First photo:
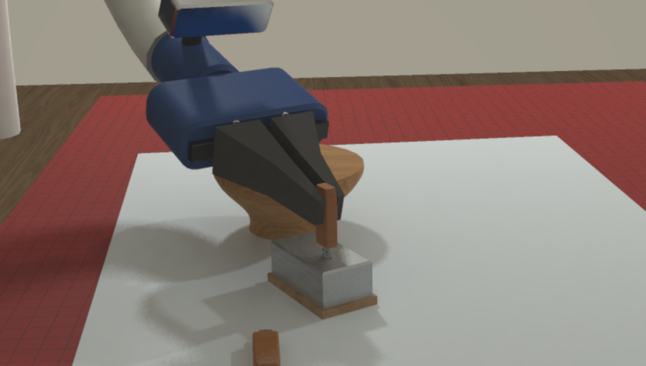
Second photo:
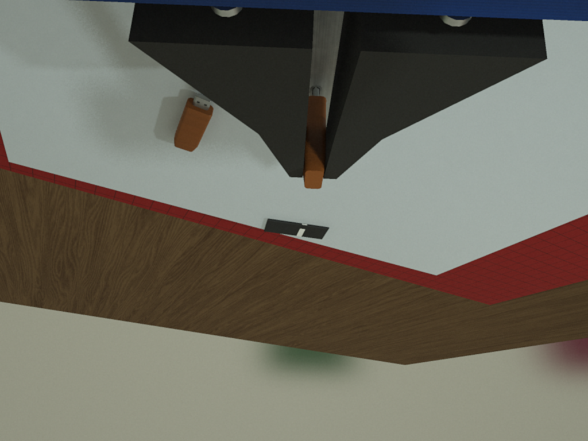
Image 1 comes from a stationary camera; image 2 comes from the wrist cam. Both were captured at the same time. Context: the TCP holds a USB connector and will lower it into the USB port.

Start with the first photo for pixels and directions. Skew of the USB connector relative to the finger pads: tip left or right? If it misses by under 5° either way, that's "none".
none

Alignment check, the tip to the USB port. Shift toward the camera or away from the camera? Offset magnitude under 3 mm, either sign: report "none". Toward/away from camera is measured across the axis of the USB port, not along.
none
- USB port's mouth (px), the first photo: [327, 255]
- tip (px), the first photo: [327, 255]
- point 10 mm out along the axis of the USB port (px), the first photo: [326, 239]
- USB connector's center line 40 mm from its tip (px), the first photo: [325, 189]
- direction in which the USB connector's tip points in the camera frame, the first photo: [0.02, 0.95, 0.31]
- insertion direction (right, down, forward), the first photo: [0.02, 0.95, 0.31]
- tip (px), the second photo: [315, 95]
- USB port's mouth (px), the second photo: [315, 95]
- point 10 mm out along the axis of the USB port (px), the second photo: [315, 113]
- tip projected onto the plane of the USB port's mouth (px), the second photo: [315, 95]
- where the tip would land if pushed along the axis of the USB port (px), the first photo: [327, 255]
